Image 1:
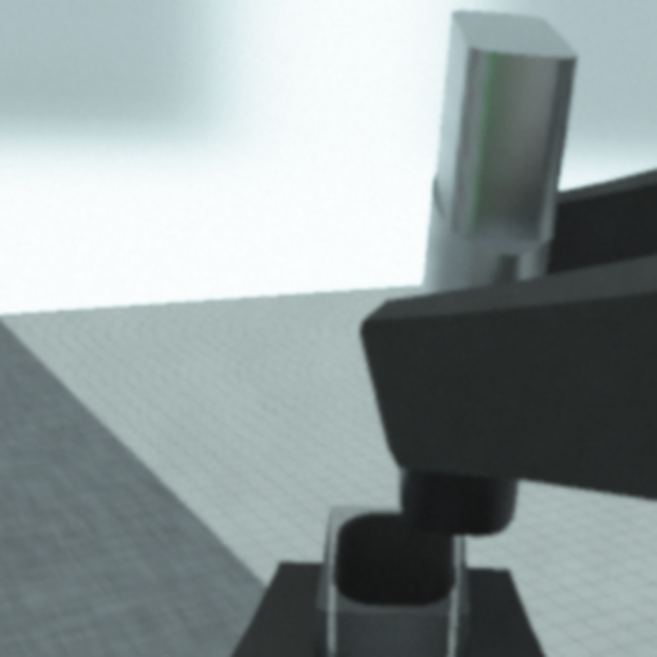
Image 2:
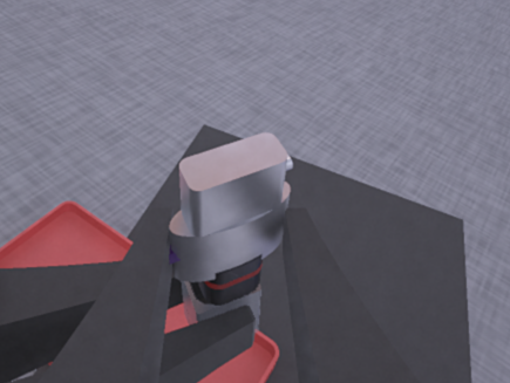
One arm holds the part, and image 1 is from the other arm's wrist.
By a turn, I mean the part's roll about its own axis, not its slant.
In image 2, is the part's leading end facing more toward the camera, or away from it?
away
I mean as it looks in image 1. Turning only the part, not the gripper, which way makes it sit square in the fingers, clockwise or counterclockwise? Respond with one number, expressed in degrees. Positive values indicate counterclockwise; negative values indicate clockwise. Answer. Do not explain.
-25
